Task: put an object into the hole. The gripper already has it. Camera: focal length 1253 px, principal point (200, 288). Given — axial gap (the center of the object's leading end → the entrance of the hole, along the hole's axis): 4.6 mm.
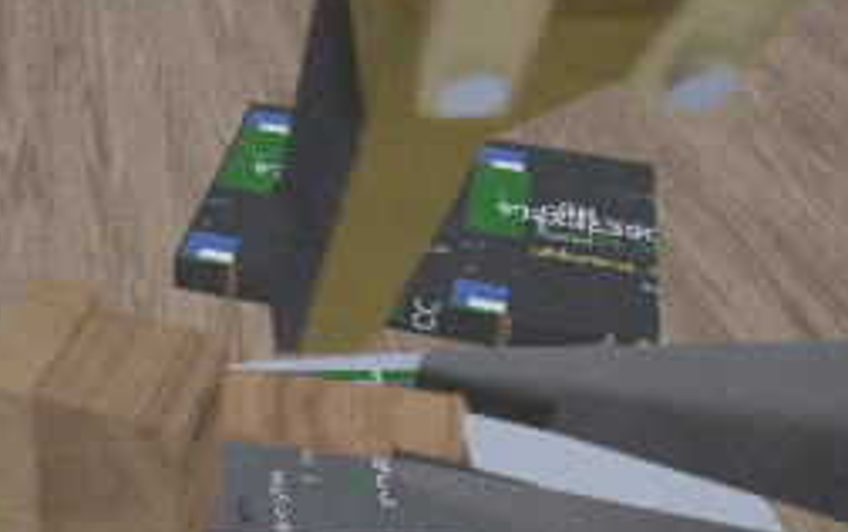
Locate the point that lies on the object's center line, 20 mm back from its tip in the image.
(335, 416)

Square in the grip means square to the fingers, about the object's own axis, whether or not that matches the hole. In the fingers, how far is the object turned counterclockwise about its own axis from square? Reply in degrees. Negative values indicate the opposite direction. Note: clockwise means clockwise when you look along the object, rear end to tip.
0

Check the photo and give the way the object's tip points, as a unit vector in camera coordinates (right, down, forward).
[-0.99, -0.11, 0.09]

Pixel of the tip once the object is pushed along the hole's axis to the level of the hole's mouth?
(197, 396)

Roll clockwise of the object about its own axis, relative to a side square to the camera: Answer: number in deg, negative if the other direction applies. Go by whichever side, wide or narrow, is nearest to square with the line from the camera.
26

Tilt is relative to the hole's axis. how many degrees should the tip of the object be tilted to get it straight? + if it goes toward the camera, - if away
-8°

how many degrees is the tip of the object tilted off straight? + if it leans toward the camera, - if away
+8°

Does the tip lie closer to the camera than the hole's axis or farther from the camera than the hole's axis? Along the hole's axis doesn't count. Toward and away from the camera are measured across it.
closer

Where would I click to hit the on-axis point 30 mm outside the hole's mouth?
(364, 455)

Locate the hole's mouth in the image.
(205, 414)

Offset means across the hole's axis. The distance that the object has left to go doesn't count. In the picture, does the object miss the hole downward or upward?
It misses upward in the picture.

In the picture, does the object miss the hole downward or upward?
It misses upward in the picture.

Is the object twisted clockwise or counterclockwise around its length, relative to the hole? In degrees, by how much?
22 degrees counterclockwise

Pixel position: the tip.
(222, 402)
